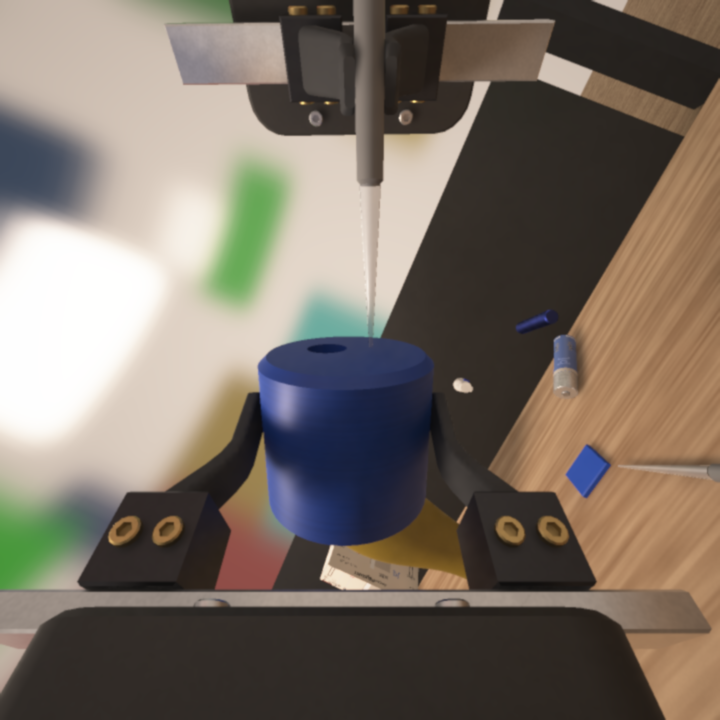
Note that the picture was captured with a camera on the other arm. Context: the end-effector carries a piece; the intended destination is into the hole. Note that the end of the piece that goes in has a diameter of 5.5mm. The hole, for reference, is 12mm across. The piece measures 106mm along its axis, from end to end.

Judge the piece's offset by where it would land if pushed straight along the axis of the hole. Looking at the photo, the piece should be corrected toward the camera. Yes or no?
No

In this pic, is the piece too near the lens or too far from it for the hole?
Too near

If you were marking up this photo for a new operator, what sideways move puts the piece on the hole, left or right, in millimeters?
Left, 13.1 mm

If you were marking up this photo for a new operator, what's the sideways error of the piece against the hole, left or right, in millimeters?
Right, 13.1 mm

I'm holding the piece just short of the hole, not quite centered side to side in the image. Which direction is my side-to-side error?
Rightward.

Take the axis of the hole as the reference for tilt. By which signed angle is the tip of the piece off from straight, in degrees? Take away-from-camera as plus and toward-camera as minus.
+5°

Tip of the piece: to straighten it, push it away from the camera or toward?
Toward

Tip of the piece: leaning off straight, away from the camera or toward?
Away
